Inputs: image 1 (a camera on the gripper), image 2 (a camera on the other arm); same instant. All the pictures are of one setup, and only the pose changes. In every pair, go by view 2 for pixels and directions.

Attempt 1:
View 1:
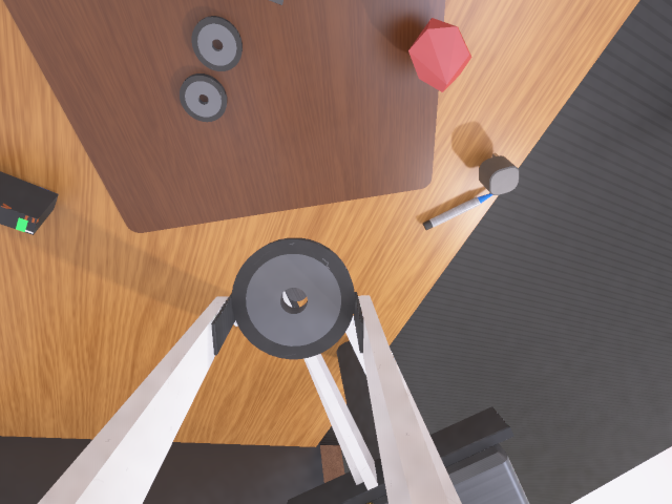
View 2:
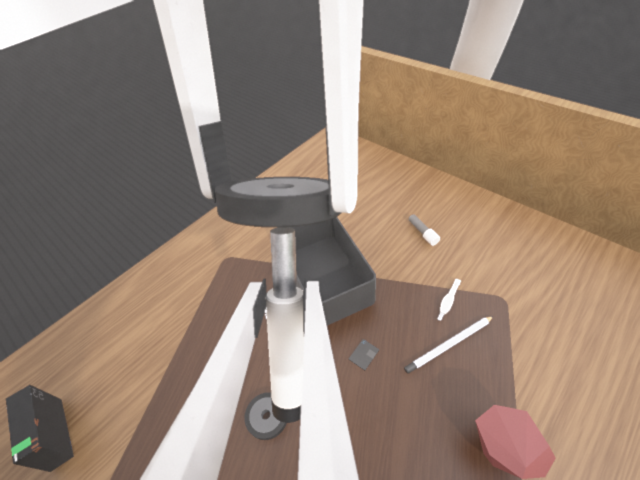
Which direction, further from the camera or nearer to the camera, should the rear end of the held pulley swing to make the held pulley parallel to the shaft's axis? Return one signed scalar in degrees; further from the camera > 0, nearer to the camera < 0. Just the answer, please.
0
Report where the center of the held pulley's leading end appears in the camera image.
(281, 210)

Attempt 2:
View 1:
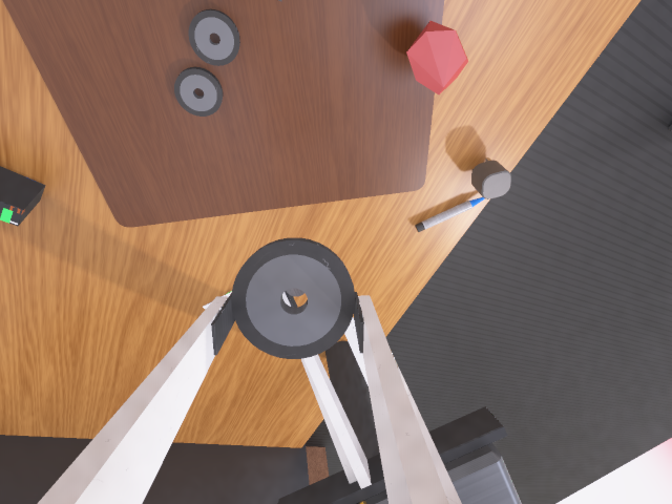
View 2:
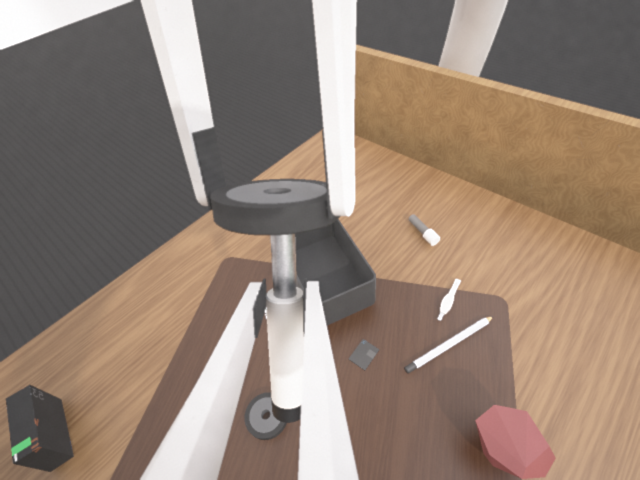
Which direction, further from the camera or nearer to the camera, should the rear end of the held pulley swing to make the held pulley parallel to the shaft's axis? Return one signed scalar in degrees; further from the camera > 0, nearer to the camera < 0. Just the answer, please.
2
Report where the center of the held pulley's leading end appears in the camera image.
(278, 215)
